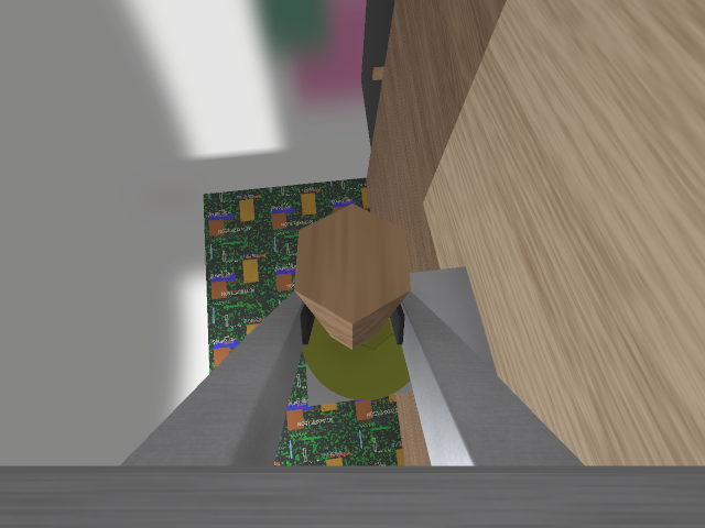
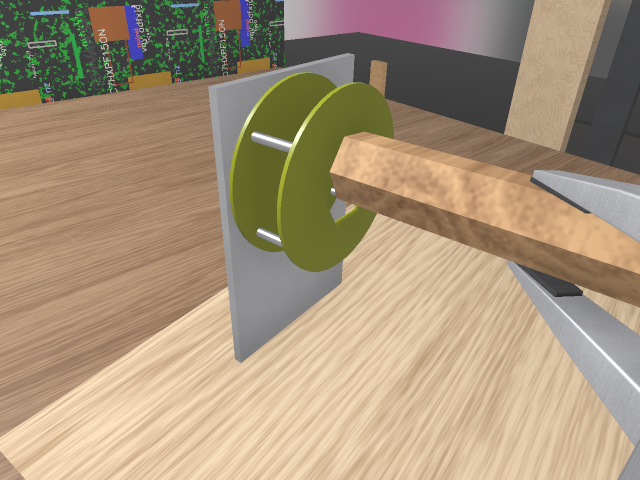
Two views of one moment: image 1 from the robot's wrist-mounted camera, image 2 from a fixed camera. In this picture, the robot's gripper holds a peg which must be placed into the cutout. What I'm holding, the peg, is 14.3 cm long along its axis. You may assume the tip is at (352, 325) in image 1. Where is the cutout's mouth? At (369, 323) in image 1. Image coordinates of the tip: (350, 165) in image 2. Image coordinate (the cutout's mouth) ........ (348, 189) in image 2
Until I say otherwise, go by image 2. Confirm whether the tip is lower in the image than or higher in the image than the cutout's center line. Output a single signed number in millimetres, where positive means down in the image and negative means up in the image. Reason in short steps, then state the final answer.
Tip at (350, 165), cutout at (348, 189)
Gap along the axis ≈ 0.2 mm
Pushed straight in, it lands at (350, 165)
Its miss has a component of 23.7 px up in the image
Scale that way ≈ 1.9 px/mm
Offset = 23.7 / 1.9 = 12.5 mm
Answer: -12.5
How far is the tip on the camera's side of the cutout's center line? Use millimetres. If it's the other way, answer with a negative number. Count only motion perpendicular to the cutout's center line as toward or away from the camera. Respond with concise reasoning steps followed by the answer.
Tip at (350, 165), cutout at (348, 189)
Gap along the axis ≈ 0.2 mm
Pushed straight in, it lands at (350, 165)
Its miss has a component of 5.7 px closer to the camera
Scale that way ≈ 0.95 px/mm
Offset = 5.7 / 0.95 = 6.0 mm
Answer: 6.0
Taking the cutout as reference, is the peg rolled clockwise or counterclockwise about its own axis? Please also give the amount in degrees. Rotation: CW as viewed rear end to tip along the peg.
Clockwise, 7°
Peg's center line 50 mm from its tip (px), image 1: (352, 314)
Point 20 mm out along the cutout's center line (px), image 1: (371, 319)
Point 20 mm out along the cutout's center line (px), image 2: (380, 200)
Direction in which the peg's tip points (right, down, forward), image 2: [-0.79, -0.34, 0.51]
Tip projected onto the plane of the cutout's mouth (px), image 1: (352, 325)
